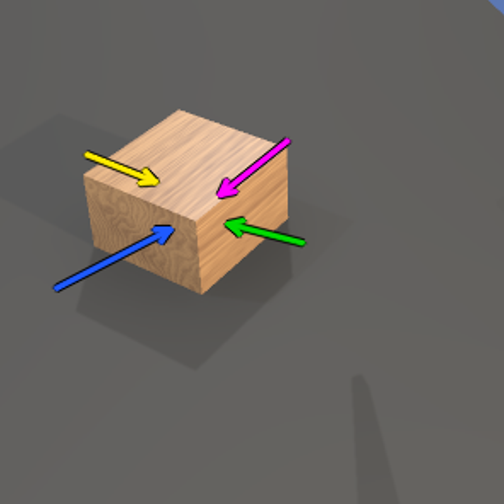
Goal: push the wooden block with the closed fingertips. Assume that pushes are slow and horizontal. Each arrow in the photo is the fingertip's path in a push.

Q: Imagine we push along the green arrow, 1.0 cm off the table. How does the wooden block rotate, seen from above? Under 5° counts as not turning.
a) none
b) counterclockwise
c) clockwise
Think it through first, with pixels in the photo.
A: The push goes from (302, 242) to (228, 223).
In the photo, it goes mostly left.
The center of mass is at (189, 197). Projected to the push's height, it's at (191, 214).
The push's line passes through the center of mass.
Pushing left, through the center of mass, slides it with almost no turn.
Answer: a
